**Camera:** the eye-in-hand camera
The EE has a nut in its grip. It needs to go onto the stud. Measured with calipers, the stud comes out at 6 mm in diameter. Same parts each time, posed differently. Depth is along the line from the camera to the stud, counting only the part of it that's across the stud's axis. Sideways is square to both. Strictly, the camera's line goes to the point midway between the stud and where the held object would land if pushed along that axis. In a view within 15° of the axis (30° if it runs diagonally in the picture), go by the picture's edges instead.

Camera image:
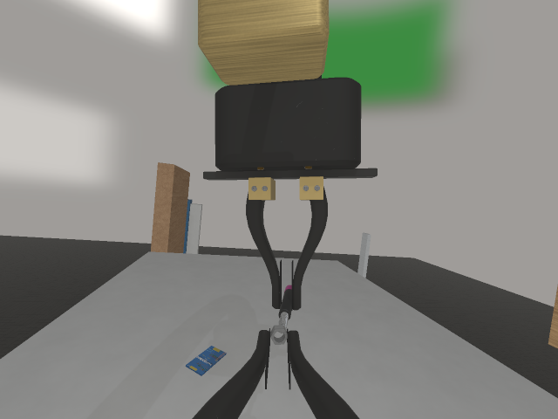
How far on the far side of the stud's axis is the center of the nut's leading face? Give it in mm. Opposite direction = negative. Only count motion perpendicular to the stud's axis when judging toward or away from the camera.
+1.1
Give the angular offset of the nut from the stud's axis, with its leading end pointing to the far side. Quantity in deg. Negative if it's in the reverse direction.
+3
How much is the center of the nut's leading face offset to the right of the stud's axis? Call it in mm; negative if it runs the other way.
-1.7
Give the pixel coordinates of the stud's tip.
(281, 329)
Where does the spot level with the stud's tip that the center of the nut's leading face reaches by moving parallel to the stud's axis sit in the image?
(278, 330)
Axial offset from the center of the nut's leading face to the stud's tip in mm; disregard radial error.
2.7 mm

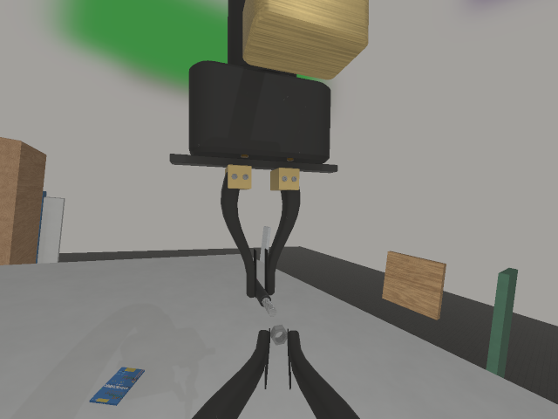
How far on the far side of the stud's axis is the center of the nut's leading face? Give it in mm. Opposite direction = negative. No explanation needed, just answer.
+7.2
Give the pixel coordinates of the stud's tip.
(273, 312)
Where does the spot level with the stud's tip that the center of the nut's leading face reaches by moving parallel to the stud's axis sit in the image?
(273, 324)
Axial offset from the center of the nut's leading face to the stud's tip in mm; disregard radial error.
9.2 mm

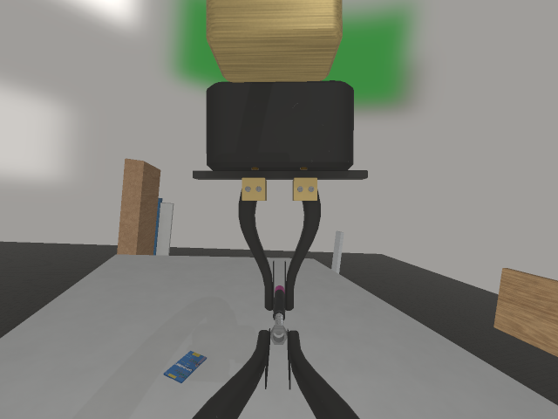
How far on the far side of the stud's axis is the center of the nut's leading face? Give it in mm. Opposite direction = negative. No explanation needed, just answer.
0.0
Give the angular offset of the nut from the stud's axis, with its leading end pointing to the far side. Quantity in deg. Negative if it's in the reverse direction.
0
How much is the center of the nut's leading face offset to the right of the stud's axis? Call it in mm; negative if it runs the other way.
0.0
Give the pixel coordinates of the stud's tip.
(278, 330)
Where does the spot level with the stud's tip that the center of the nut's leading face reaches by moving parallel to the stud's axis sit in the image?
(278, 330)
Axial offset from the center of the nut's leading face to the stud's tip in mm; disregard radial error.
1.6 mm
